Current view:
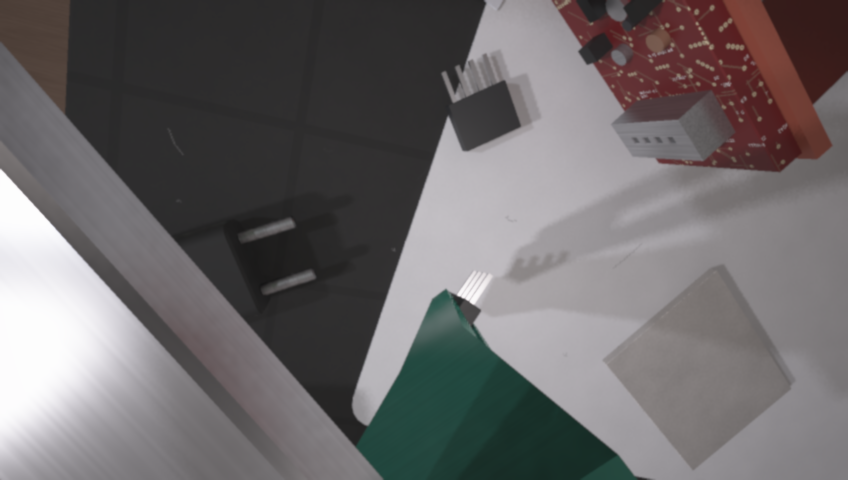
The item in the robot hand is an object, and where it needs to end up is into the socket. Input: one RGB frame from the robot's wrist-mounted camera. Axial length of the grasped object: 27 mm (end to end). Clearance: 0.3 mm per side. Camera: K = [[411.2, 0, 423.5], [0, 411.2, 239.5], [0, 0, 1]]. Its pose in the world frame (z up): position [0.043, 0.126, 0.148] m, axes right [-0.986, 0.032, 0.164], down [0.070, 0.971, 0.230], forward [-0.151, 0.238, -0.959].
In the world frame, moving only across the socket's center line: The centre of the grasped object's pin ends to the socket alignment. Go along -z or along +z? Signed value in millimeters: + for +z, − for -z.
6
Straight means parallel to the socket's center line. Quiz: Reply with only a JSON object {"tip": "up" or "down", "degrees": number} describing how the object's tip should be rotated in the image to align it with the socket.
{"tip": "down", "degrees": 13}
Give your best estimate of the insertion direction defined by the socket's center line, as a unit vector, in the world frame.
[-0.77, -0.64, 0.00]
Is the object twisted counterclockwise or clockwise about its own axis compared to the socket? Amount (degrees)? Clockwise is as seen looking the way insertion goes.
counterclockwise, 9°
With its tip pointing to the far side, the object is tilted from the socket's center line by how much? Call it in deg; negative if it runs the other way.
7
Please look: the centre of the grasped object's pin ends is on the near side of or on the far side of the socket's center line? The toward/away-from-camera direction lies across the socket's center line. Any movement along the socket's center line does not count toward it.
far side
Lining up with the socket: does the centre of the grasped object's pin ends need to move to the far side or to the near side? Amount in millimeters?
near side, 4 mm
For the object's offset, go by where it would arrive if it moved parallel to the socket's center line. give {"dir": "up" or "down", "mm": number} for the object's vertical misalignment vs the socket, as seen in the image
{"dir": "up", "mm": 5}
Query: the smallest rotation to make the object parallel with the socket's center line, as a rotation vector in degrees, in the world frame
[-8, 9, -9]
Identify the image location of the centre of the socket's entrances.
[652, 140]
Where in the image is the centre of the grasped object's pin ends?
[482, 272]
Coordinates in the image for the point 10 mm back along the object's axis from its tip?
[464, 298]
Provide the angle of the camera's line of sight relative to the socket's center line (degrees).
63°
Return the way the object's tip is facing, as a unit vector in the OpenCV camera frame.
[0.57, -0.81, 0.11]
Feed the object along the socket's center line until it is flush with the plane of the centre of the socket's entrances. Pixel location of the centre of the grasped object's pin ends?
[634, 134]
